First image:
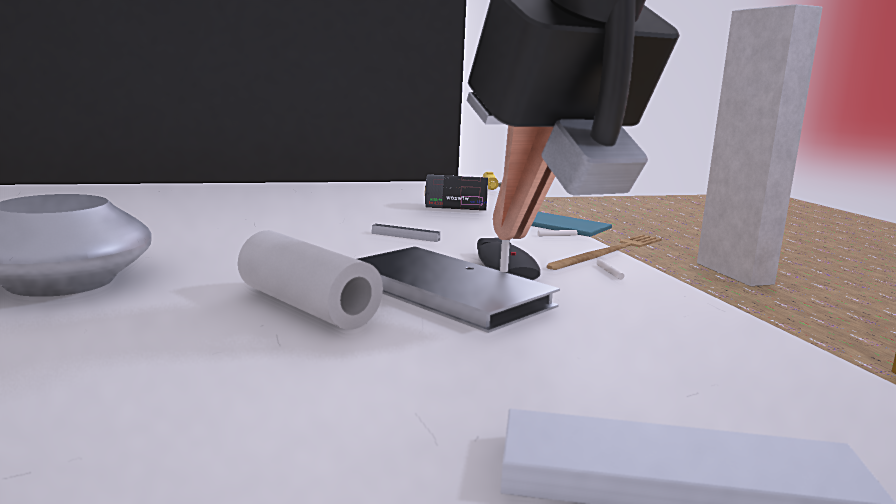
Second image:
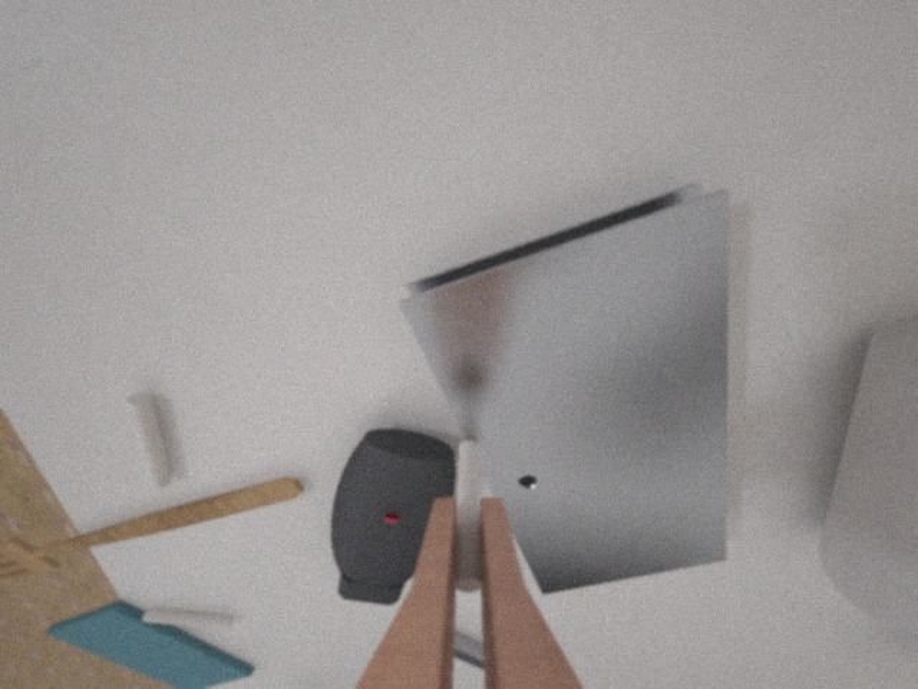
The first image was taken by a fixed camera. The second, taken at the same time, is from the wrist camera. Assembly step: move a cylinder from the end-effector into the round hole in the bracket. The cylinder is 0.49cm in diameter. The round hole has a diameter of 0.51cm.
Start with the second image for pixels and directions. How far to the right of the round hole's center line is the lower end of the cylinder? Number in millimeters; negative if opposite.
-15.4
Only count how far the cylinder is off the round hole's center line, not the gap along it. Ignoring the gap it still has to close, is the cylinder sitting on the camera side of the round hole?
Yes
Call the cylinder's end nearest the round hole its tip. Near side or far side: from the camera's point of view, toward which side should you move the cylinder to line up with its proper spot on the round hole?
Far side
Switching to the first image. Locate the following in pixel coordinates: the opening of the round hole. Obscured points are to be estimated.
[469, 268]
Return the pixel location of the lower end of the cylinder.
[503, 271]
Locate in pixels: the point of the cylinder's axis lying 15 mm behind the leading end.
[505, 248]
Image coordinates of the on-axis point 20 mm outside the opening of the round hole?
[471, 238]
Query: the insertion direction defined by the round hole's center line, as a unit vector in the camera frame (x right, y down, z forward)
[-0.04, 0.97, 0.26]
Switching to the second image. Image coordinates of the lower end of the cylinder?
[468, 447]
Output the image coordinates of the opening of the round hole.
[527, 482]
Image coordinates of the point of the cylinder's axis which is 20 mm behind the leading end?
[468, 514]
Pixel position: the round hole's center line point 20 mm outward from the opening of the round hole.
[538, 550]
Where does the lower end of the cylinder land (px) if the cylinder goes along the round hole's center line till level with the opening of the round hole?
[468, 445]
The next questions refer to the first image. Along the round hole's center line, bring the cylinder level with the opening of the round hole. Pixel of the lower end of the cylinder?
[503, 271]
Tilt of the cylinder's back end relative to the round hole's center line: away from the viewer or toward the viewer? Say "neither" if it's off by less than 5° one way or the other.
neither
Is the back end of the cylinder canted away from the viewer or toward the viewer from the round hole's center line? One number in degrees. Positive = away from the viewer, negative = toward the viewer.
-0.6
